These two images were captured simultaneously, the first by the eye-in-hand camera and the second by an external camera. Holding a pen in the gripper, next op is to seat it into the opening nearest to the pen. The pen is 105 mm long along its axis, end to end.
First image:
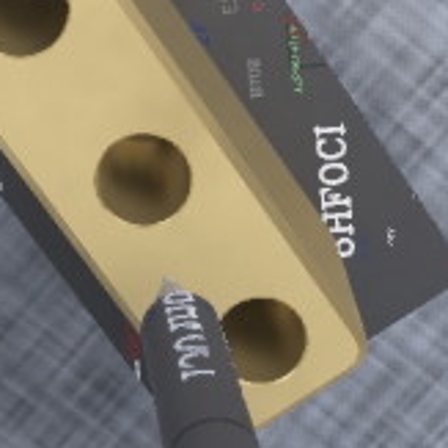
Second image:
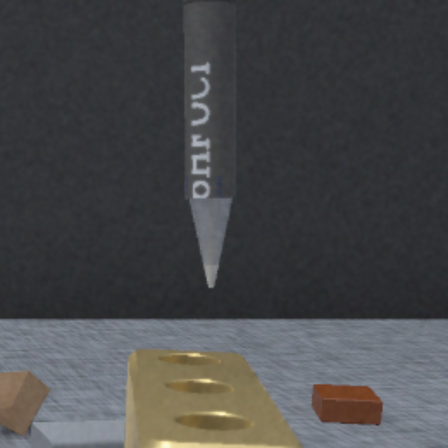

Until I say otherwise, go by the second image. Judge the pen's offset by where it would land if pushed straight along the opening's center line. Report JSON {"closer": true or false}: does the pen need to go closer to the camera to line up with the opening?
{"closer": true}
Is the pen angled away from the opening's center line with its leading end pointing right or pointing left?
right
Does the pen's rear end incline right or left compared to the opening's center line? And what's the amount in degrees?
4° left
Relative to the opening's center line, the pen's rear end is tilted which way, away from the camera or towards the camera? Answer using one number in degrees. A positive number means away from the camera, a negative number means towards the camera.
3
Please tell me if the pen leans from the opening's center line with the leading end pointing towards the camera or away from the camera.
towards
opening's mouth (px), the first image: (143, 180)
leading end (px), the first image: (167, 279)
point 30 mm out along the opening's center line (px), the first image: (142, 249)
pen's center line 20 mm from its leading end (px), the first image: (182, 336)
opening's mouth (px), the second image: (199, 386)
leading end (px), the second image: (211, 287)
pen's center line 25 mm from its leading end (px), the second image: (210, 161)
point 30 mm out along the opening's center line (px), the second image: (209, 236)
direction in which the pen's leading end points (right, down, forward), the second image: [0.02, 0.97, 0.26]
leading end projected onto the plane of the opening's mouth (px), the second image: (205, 378)
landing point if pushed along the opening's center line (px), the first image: (166, 233)
